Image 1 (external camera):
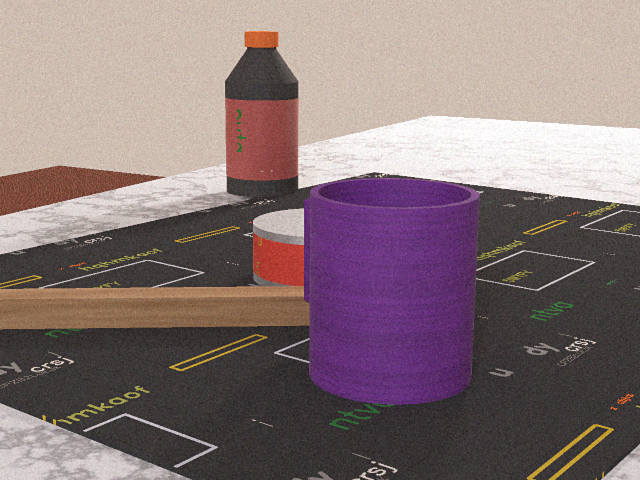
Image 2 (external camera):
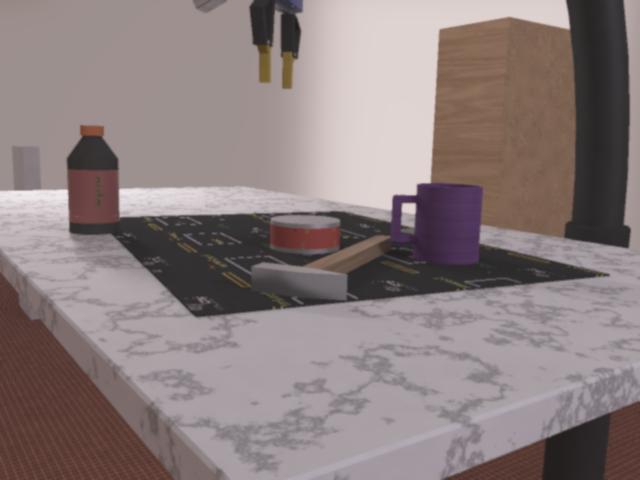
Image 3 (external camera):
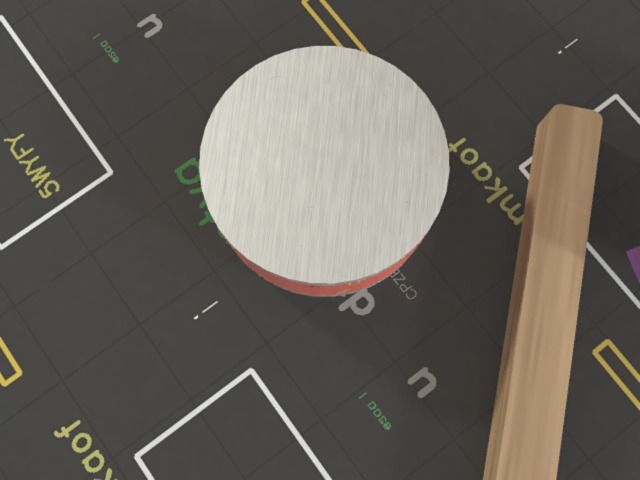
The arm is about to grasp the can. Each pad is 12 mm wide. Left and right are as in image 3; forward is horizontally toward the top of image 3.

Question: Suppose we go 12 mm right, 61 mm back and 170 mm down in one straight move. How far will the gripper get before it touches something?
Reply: About 172 mm
